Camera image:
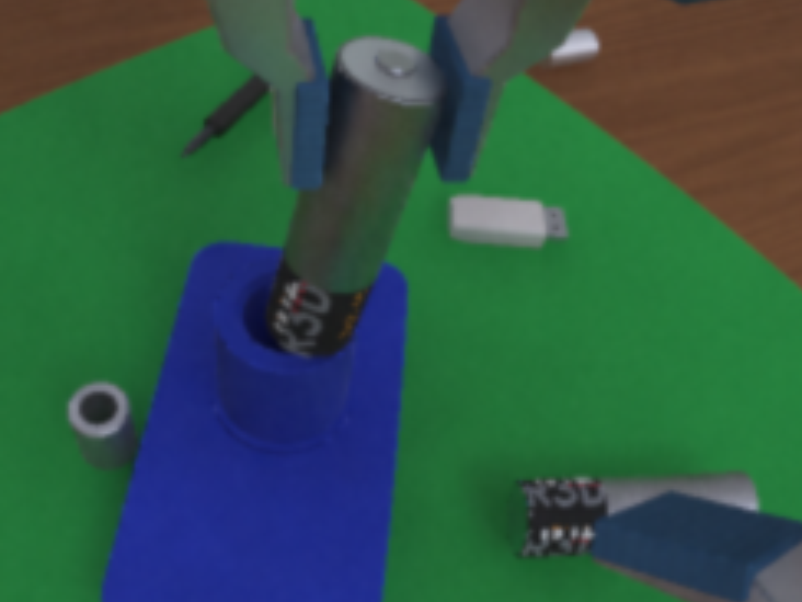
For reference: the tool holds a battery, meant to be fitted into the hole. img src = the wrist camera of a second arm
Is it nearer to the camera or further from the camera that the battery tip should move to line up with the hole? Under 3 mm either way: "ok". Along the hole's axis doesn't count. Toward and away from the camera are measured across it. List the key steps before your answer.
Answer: Lower end at x=309, y=322, hole at x=287, y=310
Gap along the axis ≈ 7.3 mm
Pushed straight in, it lands at x=307, y=340
Its miss has a component of 28.2 px nearer to the camera
Scale that way ≈ 3.34 px/mm
Offset = 28.2 / 3.34 = 8.4 mm
Answer: further
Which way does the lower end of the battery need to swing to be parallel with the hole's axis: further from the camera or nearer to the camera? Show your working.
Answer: If it were straight, the battery would be seen about 37° from end-on
It's seen about 42° from end-on
Its rear end leans 42 - 37 = 5° further from the camera, so its lower end points nearer to the camera
Answer: further
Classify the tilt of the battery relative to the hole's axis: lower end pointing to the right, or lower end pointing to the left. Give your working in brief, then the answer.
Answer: Lower end at x=309, y=322
50 mm back along its center line: x=366, y=154
If it were straight, that would be at x=323, y=160
The difference has a component of 42.9 px to the right
At about 5.32 px/mm, that's 42.9 / 5.32 = 8.1 mm
Its rear end leans asin(8.1 / 50) = 9° that way, so its lower end points to the left
Answer: left
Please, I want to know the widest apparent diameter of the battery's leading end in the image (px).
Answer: 91 px
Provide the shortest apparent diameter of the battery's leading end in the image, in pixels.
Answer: 67 px
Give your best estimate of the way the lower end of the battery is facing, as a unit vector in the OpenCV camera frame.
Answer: [-0.15, 0.69, 0.71]
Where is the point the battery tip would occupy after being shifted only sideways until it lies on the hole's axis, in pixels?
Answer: x=288, y=292
